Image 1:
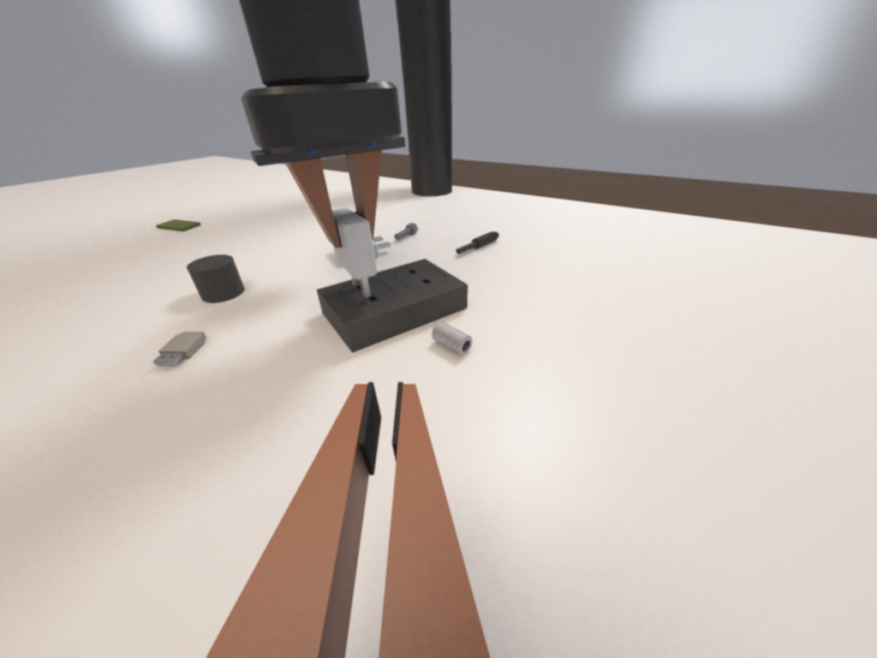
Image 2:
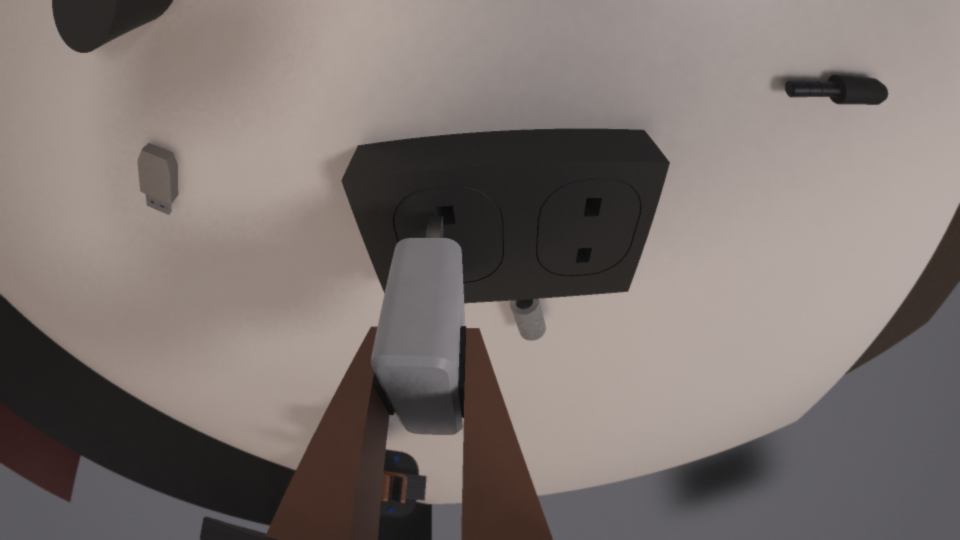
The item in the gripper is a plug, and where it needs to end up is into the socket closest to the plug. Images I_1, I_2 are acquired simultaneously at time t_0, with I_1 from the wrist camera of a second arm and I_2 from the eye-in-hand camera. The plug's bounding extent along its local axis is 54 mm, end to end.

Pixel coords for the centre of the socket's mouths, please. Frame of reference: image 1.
(366, 292)
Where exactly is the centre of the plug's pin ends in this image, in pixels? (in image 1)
(361, 290)
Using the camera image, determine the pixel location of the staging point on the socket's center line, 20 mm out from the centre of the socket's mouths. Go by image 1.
(362, 268)
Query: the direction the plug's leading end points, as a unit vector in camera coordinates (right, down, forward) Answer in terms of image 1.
[0.06, 0.83, 0.56]
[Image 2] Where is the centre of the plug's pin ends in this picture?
(439, 249)
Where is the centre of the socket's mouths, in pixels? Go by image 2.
(450, 240)
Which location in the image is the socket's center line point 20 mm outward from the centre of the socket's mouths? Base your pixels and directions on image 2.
(448, 287)
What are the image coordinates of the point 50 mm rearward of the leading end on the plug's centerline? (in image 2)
(424, 391)
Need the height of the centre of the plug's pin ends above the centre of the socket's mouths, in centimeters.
0.4 cm
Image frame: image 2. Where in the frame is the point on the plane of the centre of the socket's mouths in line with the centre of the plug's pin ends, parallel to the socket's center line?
(439, 242)
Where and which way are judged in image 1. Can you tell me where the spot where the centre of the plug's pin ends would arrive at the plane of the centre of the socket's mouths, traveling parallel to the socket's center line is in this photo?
(362, 294)
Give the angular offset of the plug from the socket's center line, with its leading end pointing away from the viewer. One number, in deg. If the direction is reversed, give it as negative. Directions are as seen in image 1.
-1
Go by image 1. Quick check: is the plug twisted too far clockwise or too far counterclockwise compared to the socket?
clockwise
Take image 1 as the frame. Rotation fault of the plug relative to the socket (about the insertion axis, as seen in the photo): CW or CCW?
CW
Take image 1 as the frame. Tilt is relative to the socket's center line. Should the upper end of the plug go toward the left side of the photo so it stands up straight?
No
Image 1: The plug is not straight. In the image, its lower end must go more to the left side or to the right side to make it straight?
left
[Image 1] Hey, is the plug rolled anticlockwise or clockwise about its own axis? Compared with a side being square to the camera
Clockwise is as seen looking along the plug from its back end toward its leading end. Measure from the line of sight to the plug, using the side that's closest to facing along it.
Anticlockwise
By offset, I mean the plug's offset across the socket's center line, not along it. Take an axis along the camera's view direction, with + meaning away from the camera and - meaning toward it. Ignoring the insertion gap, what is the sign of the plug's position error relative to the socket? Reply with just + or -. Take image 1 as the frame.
-
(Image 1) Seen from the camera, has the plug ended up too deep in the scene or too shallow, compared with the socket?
Too shallow
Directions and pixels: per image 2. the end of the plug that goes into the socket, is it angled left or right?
right
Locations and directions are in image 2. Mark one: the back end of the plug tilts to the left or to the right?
left
